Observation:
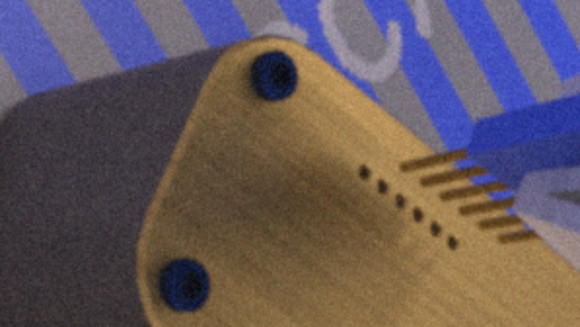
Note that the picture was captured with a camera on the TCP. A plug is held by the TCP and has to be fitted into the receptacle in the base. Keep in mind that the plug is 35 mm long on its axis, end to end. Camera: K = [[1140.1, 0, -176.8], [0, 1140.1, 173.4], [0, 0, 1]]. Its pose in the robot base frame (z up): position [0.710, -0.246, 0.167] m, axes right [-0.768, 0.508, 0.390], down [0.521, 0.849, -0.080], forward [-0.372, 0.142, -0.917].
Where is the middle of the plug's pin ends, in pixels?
[453, 203]
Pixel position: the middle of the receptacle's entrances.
[410, 207]
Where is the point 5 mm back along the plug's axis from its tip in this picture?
[503, 194]
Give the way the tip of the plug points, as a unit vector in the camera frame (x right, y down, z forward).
[-0.37, 0.18, 0.91]
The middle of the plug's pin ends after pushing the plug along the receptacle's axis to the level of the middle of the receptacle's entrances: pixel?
[410, 206]
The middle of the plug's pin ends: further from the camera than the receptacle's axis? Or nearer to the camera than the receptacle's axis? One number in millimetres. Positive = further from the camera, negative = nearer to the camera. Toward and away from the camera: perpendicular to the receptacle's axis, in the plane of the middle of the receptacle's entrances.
0.0
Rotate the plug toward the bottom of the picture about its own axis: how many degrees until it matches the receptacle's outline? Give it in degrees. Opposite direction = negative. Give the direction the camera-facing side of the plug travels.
0
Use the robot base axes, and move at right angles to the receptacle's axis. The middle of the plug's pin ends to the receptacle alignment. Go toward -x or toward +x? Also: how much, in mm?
+x, 0.1 mm
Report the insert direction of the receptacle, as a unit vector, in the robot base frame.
[0.00, 0.00, -1.00]
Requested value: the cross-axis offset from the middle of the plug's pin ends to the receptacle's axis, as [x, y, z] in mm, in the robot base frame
[0.1, 0.1, 0.0]
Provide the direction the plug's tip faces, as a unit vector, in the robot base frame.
[0.05, 0.10, -0.99]
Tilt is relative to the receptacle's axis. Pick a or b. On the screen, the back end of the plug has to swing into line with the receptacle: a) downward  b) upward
a
